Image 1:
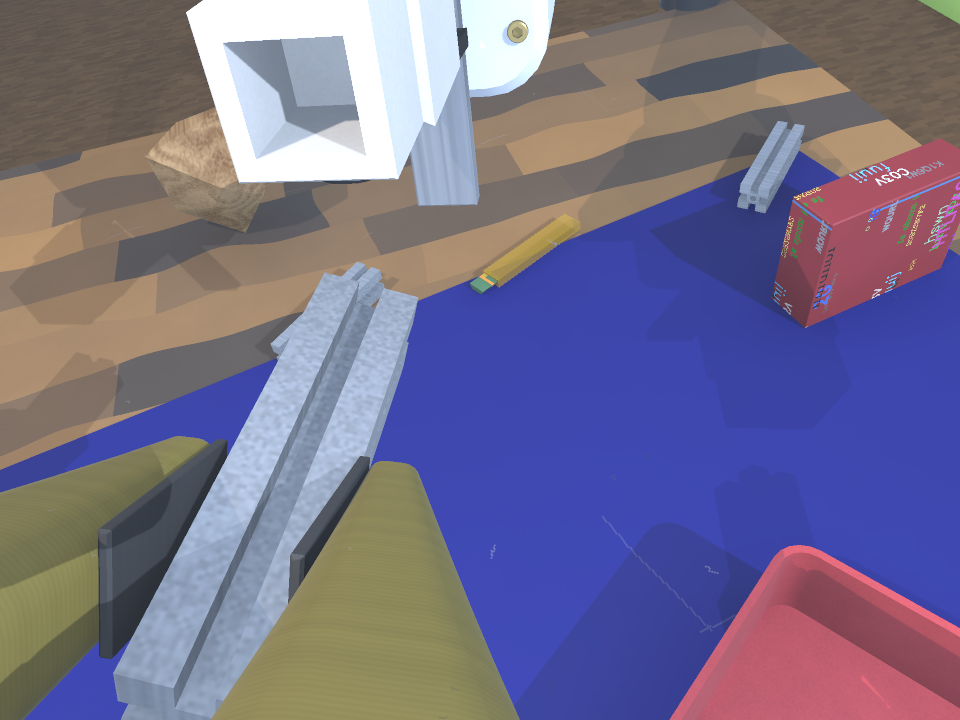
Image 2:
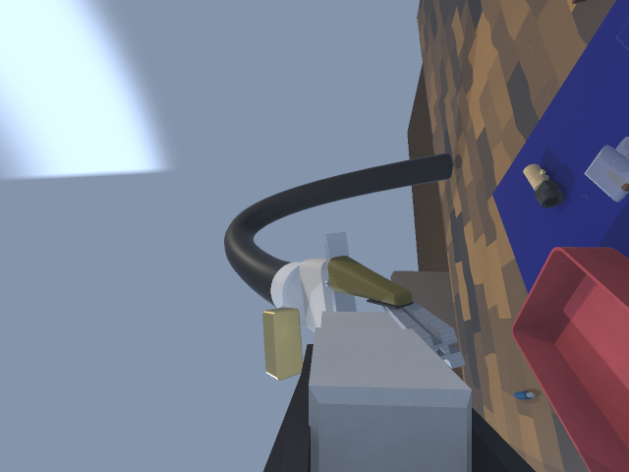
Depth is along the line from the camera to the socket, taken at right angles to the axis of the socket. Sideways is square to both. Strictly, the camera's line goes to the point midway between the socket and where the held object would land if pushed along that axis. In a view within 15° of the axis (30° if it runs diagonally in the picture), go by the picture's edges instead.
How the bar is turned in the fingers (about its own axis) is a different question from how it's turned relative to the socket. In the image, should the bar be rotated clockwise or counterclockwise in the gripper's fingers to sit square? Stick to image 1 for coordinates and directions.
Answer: counterclockwise

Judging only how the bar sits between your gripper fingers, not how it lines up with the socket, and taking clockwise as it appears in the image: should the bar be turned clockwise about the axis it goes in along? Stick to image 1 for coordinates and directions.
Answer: No

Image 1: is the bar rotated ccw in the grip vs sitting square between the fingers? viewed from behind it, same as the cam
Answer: no

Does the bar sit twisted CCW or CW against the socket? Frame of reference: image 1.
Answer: It sits twisted 18° CW.

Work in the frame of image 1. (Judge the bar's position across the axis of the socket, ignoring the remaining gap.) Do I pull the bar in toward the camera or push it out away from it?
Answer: Pull it in toward the camera, 25.5 mm.

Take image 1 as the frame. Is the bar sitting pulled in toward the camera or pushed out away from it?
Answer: Pushed out away from the camera, 25.5 mm.

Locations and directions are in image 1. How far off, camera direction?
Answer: 25.5 mm too far from the camera.

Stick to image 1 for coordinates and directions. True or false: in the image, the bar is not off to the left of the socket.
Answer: True
